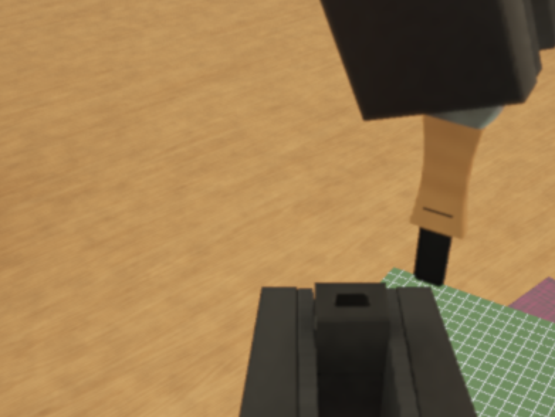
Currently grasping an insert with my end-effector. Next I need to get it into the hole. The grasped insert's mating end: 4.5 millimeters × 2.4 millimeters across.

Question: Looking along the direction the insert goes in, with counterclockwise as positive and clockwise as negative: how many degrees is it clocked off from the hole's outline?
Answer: -27.6°
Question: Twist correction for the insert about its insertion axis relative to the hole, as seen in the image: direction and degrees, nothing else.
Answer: counterclockwise 27.6°
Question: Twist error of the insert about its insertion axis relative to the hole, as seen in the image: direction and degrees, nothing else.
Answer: clockwise 27.6°
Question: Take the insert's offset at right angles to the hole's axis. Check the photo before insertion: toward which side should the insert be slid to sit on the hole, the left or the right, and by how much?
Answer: The left, 10 mm
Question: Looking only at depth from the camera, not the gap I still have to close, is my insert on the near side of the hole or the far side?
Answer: It's on the far side.
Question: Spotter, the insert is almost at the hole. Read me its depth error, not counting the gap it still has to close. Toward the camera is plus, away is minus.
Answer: -5 mm
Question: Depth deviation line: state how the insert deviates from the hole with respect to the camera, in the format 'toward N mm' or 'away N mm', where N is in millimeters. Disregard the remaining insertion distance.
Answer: away 5 mm
